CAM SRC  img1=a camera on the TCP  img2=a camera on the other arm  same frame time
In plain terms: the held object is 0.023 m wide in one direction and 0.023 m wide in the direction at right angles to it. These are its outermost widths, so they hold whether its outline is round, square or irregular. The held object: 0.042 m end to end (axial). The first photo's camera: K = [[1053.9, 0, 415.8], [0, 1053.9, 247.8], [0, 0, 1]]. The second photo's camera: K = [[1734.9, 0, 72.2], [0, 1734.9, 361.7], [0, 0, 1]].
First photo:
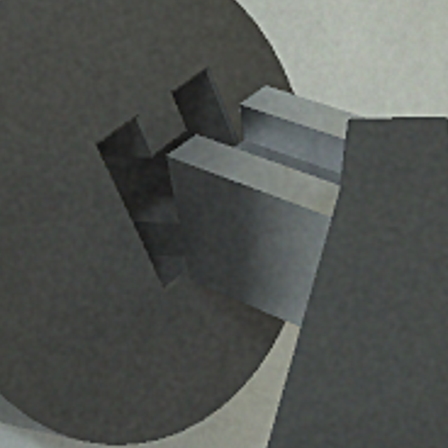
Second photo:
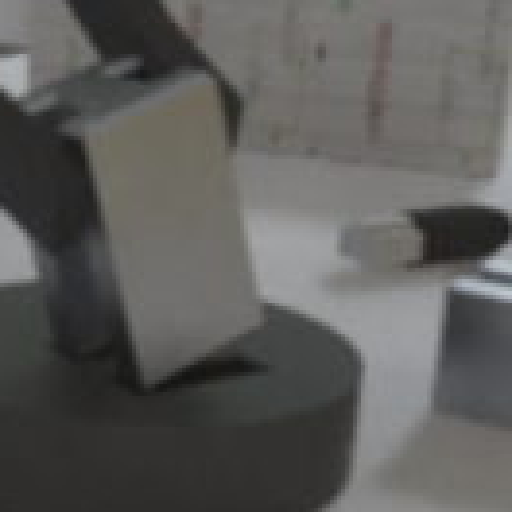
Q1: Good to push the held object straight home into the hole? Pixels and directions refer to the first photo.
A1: No. Swing the held object's back end 16.5 degrees up in the image and 7.4 degrees toward the camera, pivoting on its tip. Move the held object 3.7 mm toward the camera. Then push it straight in.
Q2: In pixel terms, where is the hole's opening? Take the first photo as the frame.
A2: (187, 177)
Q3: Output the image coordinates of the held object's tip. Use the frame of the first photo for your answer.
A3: (221, 179)
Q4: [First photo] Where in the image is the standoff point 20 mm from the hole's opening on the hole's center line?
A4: (285, 178)
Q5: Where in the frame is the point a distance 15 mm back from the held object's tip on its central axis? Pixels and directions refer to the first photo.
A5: (299, 208)
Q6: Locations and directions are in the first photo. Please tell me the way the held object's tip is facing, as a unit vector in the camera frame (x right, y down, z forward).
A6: [-0.85, -0.32, 0.41]
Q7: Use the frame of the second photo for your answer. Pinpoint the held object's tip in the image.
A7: (160, 342)
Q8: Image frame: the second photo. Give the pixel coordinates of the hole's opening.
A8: (157, 357)
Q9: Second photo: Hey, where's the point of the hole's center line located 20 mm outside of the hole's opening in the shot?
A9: (166, 232)
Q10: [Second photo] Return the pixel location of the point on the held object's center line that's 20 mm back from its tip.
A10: (132, 224)
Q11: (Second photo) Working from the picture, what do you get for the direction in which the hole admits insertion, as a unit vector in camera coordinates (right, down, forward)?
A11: [-0.05, 0.94, 0.32]
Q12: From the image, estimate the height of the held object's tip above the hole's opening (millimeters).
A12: 3.7 mm
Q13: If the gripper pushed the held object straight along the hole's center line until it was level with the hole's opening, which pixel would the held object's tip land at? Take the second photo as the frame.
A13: (158, 364)
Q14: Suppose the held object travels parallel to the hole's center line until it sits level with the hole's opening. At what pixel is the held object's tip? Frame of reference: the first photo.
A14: (205, 179)
